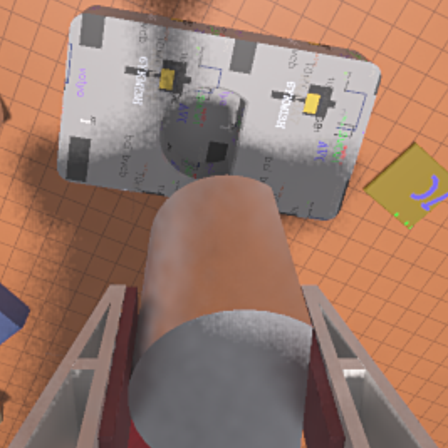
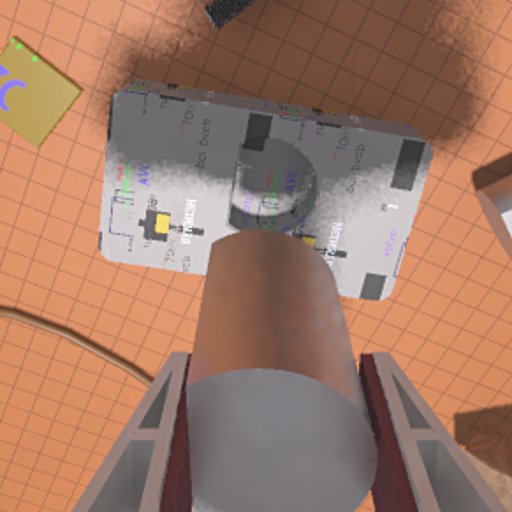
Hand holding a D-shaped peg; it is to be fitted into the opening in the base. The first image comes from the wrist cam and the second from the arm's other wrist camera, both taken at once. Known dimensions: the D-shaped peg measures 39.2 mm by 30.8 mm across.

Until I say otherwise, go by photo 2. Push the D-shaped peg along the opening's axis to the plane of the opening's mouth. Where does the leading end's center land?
(259, 191)
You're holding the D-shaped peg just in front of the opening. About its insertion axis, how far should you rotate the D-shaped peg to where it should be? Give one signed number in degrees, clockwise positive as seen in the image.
+10°
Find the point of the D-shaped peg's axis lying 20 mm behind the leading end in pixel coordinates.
(258, 354)
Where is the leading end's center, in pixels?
(258, 301)
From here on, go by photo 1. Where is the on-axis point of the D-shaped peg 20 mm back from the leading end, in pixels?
(230, 294)
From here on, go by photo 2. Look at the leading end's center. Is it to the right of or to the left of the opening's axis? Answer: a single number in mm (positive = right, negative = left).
-2
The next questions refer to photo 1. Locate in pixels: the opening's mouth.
(209, 136)
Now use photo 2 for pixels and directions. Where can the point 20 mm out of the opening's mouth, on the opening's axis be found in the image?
(265, 212)
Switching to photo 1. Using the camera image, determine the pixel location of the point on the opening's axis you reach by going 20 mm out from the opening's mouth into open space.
(211, 158)
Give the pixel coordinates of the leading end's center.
(225, 242)
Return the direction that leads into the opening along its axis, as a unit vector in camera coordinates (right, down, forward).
[0.00, -0.34, 0.94]
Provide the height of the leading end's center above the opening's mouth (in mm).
72
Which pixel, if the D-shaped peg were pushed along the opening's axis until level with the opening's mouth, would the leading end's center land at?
(214, 136)
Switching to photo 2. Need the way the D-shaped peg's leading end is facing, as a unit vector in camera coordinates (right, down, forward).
[0.00, -0.34, 0.94]
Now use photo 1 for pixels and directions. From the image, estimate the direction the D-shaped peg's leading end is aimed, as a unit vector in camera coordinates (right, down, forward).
[0.00, -0.34, 0.94]
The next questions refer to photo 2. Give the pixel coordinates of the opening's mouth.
(264, 190)
